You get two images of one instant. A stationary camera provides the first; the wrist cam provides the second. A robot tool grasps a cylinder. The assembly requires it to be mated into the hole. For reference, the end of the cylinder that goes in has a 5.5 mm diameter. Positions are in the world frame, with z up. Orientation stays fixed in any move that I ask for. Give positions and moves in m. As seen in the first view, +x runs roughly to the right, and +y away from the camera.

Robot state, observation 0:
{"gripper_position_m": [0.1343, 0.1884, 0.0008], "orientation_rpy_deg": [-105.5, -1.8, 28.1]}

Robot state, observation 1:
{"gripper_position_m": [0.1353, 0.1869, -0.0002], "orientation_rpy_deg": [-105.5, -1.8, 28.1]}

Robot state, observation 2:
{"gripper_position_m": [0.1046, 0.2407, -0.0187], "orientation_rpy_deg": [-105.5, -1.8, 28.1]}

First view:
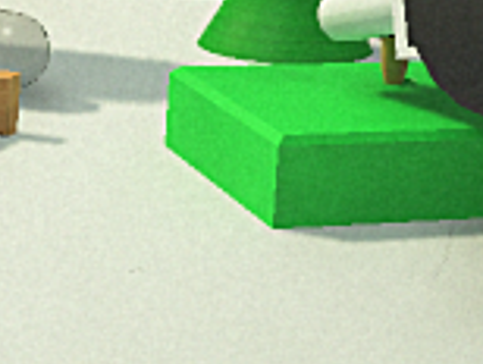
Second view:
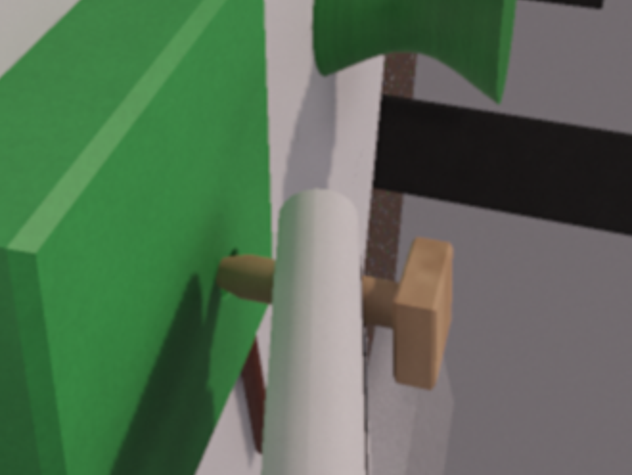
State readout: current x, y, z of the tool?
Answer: [0.1046, 0.2407, -0.0187]
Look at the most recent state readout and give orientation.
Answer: [-105.5, -1.8, 28.1]
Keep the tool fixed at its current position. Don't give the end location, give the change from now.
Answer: [0.0000, 0.0000, 0.0000]
